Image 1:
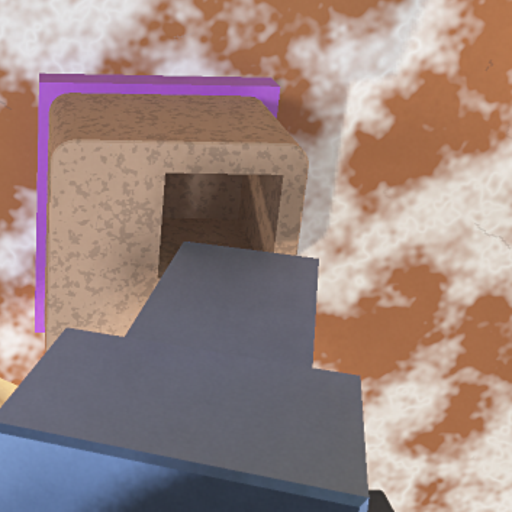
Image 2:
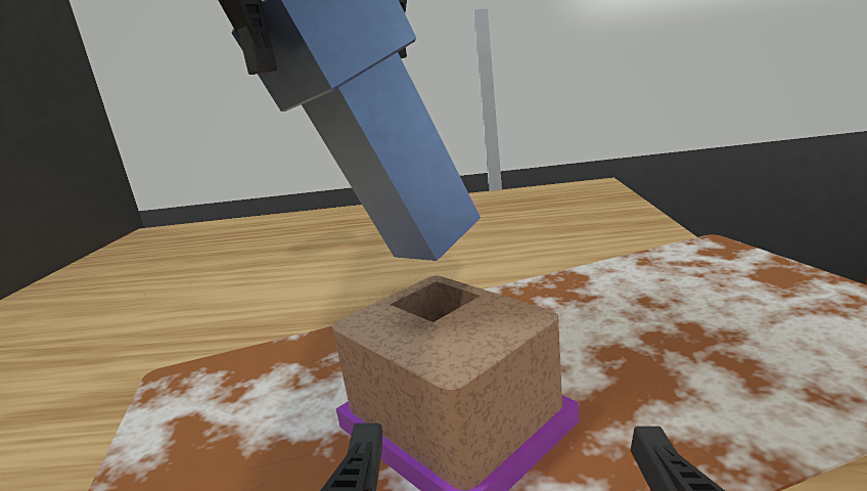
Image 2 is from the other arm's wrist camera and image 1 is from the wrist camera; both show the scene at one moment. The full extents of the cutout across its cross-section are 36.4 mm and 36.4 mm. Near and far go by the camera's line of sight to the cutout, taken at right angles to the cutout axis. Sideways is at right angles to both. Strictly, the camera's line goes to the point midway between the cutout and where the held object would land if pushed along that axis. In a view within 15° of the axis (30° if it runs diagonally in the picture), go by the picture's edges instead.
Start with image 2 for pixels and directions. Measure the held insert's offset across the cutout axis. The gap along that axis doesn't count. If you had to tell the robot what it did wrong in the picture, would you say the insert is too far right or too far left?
I'd say it's too far right.
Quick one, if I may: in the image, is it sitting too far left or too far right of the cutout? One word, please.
right
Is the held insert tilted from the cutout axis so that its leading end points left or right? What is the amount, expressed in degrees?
right, 20°
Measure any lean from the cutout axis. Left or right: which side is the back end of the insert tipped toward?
Left
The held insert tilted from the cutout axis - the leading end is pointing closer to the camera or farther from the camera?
farther
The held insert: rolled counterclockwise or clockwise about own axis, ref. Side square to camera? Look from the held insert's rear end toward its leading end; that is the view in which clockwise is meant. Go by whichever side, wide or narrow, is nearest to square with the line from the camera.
counterclockwise
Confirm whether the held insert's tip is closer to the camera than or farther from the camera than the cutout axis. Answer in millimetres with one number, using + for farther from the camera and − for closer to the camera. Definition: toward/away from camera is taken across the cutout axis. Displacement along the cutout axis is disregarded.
-6.0
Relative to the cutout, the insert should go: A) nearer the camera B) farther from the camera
B
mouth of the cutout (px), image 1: x=219, y=227
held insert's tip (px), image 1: x=244, y=312
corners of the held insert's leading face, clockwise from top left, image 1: x=184, y=241, x=319, y=258, x=305, y=384, x=174, y=361
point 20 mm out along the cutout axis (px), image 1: x=232, y=256
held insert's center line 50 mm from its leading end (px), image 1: x=222, y=387
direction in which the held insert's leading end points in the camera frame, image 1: [0.31, -0.18, 0.94]
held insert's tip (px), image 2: x=436, y=237
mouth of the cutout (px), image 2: x=434, y=300
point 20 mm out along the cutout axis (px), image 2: x=430, y=267
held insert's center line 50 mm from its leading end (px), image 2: x=390, y=154
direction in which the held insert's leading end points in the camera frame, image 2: [0.44, 0.80, 0.40]
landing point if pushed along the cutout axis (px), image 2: x=445, y=303
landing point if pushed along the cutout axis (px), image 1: x=217, y=251
